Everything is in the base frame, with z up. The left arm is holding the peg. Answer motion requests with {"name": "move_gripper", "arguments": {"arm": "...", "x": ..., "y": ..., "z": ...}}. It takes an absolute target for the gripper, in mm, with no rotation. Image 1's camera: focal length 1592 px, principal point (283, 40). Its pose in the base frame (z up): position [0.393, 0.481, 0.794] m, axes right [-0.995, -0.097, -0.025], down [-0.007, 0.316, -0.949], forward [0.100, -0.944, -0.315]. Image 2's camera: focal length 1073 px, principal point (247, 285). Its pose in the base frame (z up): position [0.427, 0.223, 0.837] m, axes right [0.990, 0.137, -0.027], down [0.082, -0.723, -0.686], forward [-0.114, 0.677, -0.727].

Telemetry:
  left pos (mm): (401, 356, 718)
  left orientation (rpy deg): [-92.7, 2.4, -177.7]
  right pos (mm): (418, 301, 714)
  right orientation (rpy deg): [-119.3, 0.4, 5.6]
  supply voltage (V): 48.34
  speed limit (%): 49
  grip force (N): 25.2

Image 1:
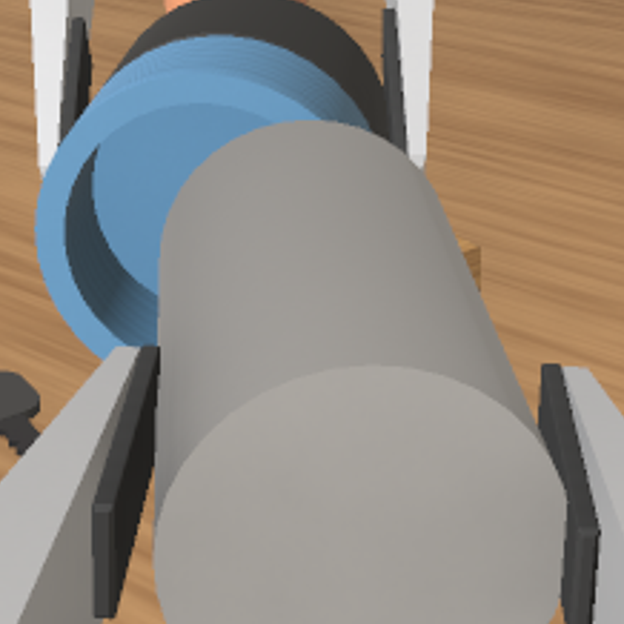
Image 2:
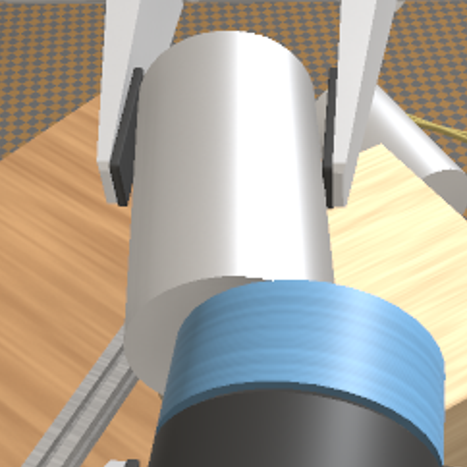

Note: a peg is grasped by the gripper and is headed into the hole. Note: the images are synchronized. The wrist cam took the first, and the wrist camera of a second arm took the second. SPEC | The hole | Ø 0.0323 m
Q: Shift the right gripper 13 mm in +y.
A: {"name": "move_gripper", "arguments": {"arm": "right", "x": 418, "y": 314, "z": 714}}
